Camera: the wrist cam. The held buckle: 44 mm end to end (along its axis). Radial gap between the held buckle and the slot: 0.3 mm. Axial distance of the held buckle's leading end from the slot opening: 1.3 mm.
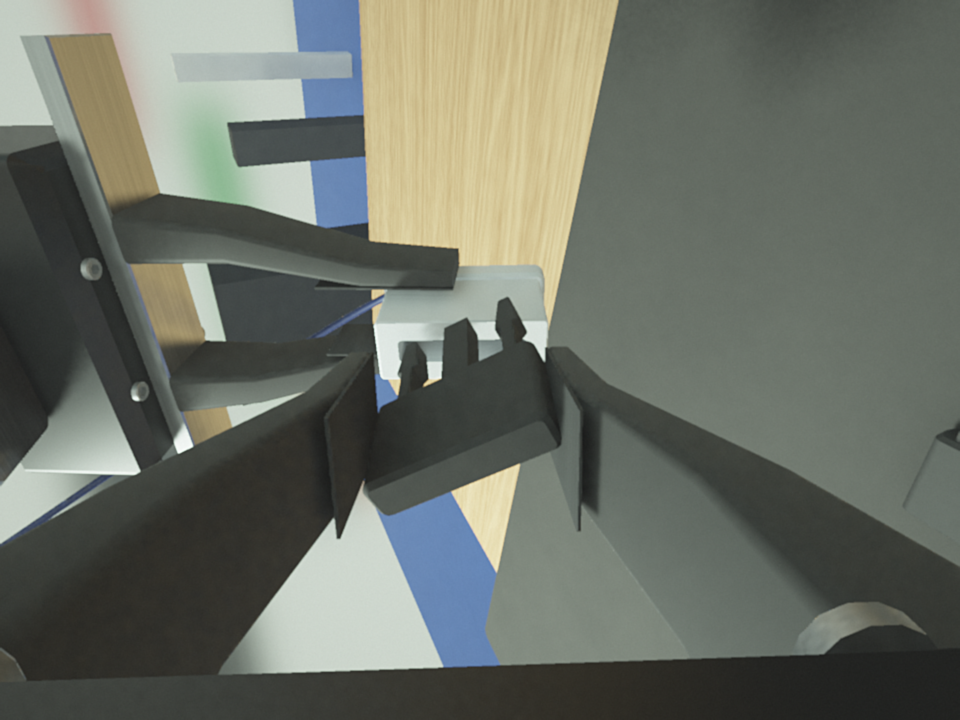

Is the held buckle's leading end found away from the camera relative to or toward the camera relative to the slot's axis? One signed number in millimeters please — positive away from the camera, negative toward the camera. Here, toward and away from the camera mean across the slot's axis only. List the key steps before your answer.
Leading end at (461, 330), slot at (462, 350)
Gap along the axis ≈ 1.3 mm
Pushed straight in, it lands at (461, 327)
Its miss has a component of 23.1 px toward the camera
Scale that way ≈ 3.89 px/mm
Offset = 23.1 / 3.89 = 5.9 mm
Answer: -5.9

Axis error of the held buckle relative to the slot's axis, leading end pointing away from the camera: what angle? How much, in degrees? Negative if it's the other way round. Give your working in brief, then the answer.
If it were straight, the held buckle would be seen about 28° from end-on
It's seen about 29° from end-on
Its tail end leans 29 - 28 = 1° away from the camera, so its leading end points toward the camera
Answer: -1

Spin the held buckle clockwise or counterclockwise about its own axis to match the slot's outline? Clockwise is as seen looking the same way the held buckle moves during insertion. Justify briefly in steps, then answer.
Across its leading end, its midline runs from (411, 354) to (513, 305)
Matched to the slot, that would run from (402, 332) to (519, 328)
So it's rolled about 27° counterclockwise
Answer: clockwise

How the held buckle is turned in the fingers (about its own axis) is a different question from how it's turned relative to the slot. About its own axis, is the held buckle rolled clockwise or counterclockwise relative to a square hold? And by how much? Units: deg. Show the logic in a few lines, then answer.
Across its leading end, its midline runs from (411, 354) to (513, 305)
Square in the fingers, that would run from (402, 332) to (519, 328)
So it's rolled about 27° counterclockwise
Answer: counterclockwise, 27°
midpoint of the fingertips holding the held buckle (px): (460, 394)
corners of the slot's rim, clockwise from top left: (396, 340), (526, 338), (526, 360), (399, 362)
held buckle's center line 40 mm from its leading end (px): (459, 451)
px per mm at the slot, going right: 4.4
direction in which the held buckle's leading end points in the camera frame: [-0.02, -0.53, 0.85]
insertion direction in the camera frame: [0.00, -0.52, 0.86]
